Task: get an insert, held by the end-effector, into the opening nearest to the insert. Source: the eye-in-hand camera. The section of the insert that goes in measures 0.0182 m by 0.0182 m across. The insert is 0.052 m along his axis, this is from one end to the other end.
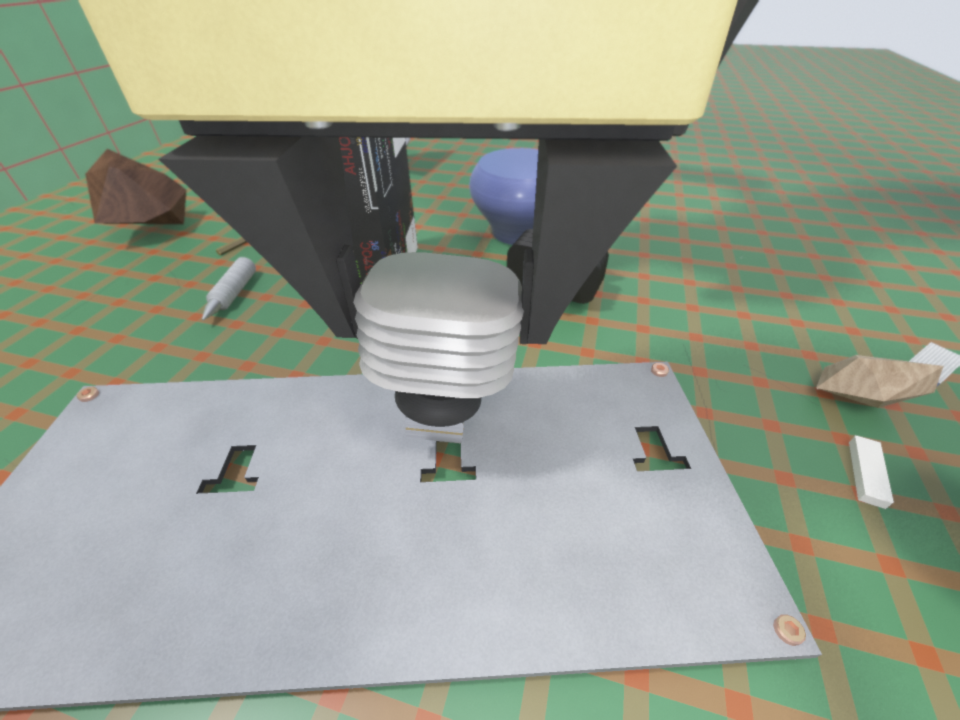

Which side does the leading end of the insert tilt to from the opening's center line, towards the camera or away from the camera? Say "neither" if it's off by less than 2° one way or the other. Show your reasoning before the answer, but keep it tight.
If it were straight, the insert would be seen about 40° from end-on
It's seen about 45° from end-on
Its top leans 45 - 40 = 5° away from the camera, so its leading end points towards the camera
So: Towards
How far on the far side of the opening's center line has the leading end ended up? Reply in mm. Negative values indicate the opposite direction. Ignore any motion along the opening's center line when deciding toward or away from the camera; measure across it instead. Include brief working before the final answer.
Leading end at [437, 422], opening at [448, 457]
Gap along the axis ≈ 10.6 mm
Pushed straight in, it lands at [439, 441]
Its miss has a component of 17.4 px away from the camera
Scale that way ≈ 2.35 px/mm
Offset = 17.4 / 2.35 = 7.4 mm
So: 7.4
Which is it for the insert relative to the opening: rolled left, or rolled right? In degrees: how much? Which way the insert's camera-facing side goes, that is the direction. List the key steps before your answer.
Across its leading end, its midline runs from [412, 419] to [462, 424]
Matched to the opening, that would run from [411, 421] to [462, 422]
So it's rolled about 6° left
So: Left, 6°
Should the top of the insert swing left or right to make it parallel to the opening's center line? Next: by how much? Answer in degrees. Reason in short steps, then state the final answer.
Leading end at [437, 422]
50 mm back along its center line: [442, 290]
If it were straight, that would be at [423, 301]
The difference has a component of 20.4 px right
At about 3.73 px/mm, that's 20.4 / 3.73 = 5.5 mm
Its top leans asin(5.5 / 50) = 6° that way, so its leading end points left
So: Left, 6°
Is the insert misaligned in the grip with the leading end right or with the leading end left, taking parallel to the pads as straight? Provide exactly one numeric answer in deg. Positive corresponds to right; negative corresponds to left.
-5
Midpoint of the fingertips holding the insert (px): [442, 333]
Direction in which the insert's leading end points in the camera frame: [-0.09, 0.80, 0.59]
